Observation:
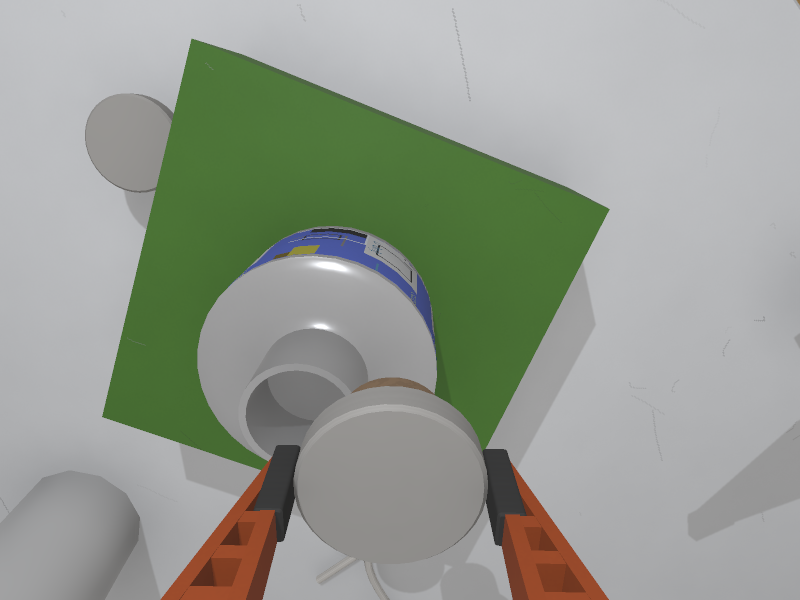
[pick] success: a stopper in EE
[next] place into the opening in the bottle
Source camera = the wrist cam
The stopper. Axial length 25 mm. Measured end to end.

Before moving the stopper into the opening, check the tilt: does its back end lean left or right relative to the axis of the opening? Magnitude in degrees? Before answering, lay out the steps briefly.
Leading end at (392, 426)
20 mm back along its center line: (391, 476)
If it were straight, that would be at (388, 475)
The difference has a component of 2.6 px right
At about 4.42 px/mm, that's 2.6 / 4.42 = 0.6 mm
Its back end leans asin(0.6 / 20) = 2° that way, so its leading end points left
So: 2 deg right

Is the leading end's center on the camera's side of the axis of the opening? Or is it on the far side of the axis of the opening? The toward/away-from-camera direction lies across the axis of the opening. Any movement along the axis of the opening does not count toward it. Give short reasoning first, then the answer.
Leading end at (392, 426), opening at (299, 419)
Gap along the axis ≈ 11.5 mm
Pushed straight in, it lands at (393, 403)
Its miss has a component of 34.9 px towards the camera
Scale that way ≈ 3.1 px/mm
Offset = 34.9 / 3.1 = 11.3 mm
So: camera's side

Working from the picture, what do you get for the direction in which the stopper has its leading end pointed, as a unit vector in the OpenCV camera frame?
[0.00, -0.34, 0.94]

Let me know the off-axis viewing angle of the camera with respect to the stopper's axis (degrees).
33

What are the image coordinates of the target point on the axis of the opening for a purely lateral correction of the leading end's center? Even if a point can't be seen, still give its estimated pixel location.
(290, 442)
